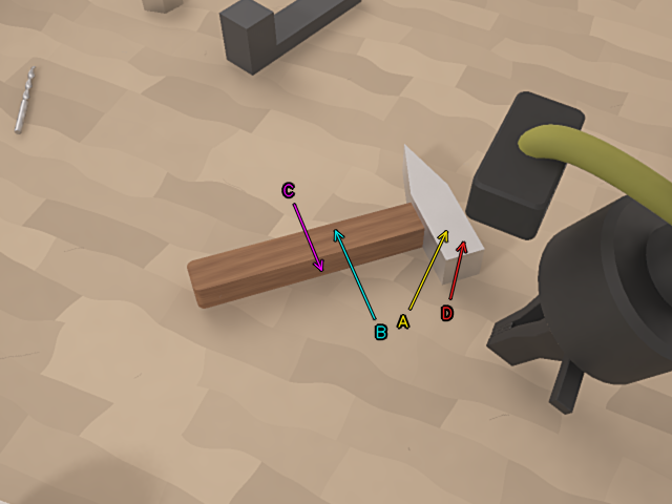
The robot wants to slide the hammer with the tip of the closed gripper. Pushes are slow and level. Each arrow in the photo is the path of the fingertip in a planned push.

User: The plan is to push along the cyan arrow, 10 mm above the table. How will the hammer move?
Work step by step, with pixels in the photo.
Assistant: The push goes from (374, 318) to (335, 231).
In the photo, it goes mostly up.
The center of mass is at (426, 223).
The push's line passes left of the center of mass.
Pushing up, left of the center of mass, turns it clockwise.
Answer: It slides, and turns clockwise by about 30° (seen from above).
